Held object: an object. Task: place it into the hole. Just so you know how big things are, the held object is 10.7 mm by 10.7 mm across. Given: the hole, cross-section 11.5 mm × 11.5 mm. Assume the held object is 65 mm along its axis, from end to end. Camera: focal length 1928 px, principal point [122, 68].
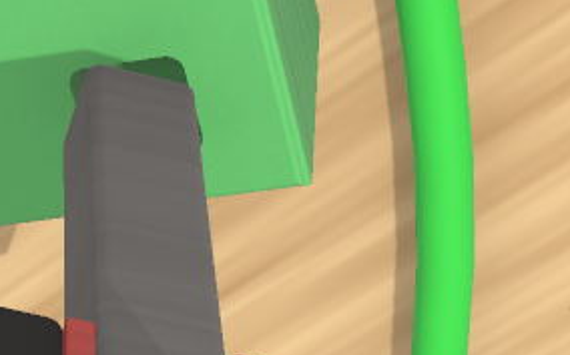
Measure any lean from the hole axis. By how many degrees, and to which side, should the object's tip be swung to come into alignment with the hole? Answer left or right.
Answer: 8 degrees, right
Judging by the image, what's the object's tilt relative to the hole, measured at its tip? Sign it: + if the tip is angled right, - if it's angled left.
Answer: -8°
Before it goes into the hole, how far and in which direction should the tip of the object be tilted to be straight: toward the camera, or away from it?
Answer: 4° toward the camera
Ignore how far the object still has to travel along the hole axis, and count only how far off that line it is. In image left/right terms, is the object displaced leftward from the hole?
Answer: Yes
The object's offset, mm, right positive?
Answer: -0.6 mm
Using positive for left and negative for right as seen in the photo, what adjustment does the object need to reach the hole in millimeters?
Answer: -0.6 mm
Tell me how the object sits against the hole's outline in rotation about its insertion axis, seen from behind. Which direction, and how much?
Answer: Clockwise, 30 degrees
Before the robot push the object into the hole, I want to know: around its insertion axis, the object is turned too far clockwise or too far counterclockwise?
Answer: Too far clockwise
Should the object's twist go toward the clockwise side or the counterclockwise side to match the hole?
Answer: counterclockwise
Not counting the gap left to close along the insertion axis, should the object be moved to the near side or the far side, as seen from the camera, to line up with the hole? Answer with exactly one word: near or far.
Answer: far
